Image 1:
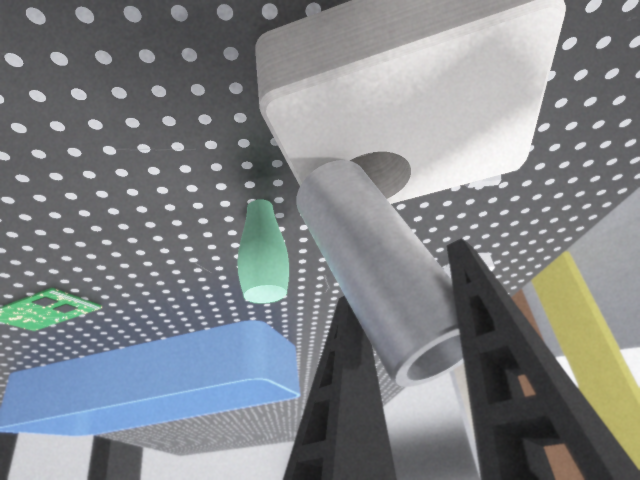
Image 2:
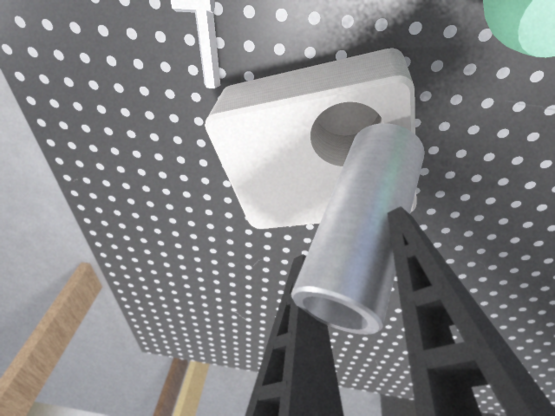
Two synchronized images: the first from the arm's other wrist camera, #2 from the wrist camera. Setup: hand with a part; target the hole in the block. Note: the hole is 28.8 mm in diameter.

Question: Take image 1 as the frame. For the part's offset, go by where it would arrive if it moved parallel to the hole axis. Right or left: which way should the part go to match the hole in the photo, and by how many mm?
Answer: Right, 14.4 mm
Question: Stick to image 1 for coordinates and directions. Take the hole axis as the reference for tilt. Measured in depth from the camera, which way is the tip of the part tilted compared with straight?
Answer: Away from the camera
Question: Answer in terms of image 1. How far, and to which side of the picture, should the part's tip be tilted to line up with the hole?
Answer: 17° to the right
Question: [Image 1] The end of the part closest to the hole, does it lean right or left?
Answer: It leans left.
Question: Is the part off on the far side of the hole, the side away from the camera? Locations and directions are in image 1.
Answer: No
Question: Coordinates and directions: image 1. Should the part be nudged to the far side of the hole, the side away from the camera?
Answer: Yes
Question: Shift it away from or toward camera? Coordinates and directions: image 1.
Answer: Away
